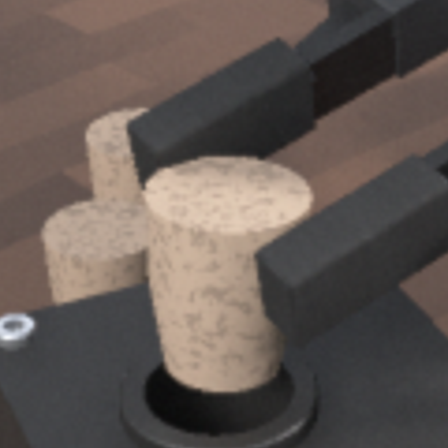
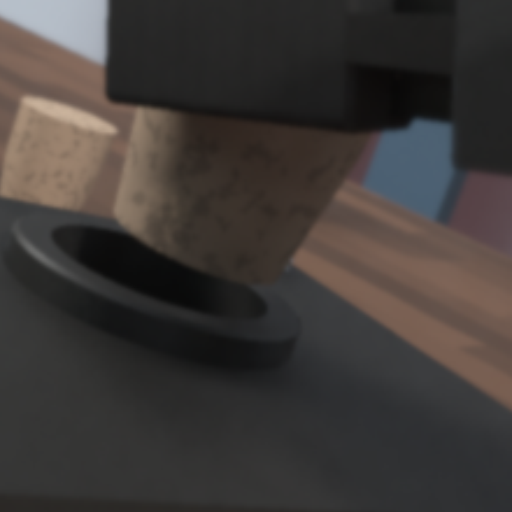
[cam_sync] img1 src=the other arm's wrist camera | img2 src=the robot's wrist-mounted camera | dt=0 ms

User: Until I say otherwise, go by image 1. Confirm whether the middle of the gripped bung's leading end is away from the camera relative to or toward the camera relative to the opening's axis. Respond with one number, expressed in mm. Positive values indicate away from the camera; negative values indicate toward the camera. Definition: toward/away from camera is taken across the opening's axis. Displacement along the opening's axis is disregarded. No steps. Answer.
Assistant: +2.1
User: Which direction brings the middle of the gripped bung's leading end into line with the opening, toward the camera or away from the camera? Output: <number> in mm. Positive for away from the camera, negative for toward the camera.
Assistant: -2.1
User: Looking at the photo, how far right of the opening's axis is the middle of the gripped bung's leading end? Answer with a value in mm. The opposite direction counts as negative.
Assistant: +0.7
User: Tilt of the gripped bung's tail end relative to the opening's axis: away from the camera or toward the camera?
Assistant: Away
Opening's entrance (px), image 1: (218, 388)
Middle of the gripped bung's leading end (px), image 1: (222, 358)
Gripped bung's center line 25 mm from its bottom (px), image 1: (228, 197)
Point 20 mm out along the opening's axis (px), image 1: (214, 266)
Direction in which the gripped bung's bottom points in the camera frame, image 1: [-0.05, 0.87, 0.48]
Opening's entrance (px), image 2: (160, 270)
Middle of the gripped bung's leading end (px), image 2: (196, 243)
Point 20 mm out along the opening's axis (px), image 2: (236, 63)
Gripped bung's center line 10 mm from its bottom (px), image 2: (240, 142)
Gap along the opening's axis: 3.5 mm
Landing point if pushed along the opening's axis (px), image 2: (183, 278)
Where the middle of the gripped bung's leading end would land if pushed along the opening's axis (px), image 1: (223, 379)
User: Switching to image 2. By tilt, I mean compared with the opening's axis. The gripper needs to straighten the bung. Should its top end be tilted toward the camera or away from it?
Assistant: away
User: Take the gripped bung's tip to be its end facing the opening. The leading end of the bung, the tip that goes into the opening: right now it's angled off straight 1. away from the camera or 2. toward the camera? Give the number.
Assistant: 1
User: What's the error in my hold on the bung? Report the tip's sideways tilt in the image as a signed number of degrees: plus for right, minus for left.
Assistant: -3°
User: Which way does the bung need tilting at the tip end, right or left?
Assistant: Right
